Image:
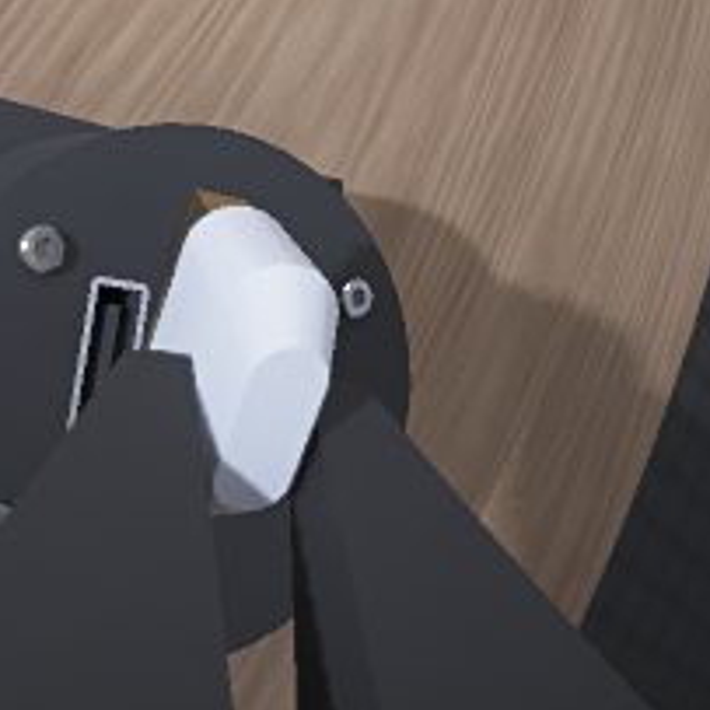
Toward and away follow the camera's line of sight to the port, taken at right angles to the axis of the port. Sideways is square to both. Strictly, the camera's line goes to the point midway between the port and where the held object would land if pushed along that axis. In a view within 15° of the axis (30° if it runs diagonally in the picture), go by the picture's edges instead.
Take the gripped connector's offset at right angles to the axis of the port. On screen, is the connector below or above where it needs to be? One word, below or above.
above

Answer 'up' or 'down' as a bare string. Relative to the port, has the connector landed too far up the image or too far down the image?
up

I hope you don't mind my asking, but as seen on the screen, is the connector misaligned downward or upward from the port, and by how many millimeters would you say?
Upward, 11 mm

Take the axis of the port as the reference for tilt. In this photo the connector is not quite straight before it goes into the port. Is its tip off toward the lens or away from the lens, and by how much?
Away from the lens, 16.2°

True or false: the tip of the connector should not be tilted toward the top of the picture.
True

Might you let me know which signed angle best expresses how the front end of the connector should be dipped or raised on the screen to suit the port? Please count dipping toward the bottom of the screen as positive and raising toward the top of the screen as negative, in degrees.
+22.6°
